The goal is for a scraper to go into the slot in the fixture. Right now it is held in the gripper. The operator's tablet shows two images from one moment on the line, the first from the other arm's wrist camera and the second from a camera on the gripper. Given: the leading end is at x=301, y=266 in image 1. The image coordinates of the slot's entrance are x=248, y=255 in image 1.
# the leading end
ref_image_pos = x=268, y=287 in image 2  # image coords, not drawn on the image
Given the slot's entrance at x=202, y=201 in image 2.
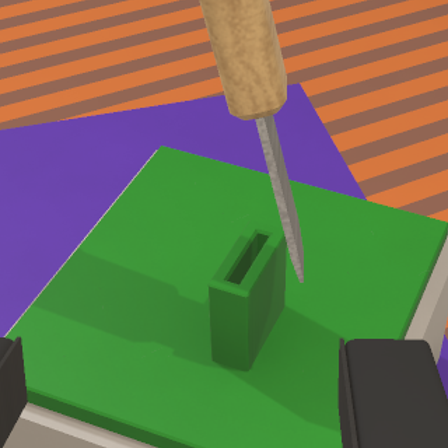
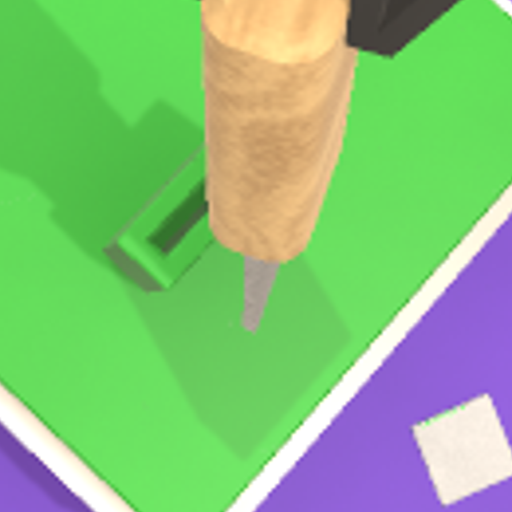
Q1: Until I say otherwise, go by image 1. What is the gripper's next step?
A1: Swing the scraper's rear end 13.9° right and 12.0° closer to the camera, pivoting on its leading end. Twist it 22.3° clockwise, as seen from its rear end. Move the scraper 14 mm left and 9 mm farther from the camera. Then slide it straight in.
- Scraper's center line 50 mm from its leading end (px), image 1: x=255, y=79
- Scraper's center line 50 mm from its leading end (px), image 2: x=277, y=165
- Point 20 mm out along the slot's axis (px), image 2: x=222, y=191
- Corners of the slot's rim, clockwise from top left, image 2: x=238, y=147, x=254, y=162, x=166, y=256, x=150, y=240
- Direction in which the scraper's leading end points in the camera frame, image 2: [0.00, 0.44, 0.90]
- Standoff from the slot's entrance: 5 mm
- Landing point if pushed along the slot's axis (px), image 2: x=262, y=288
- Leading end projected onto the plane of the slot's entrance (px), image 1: x=301, y=281
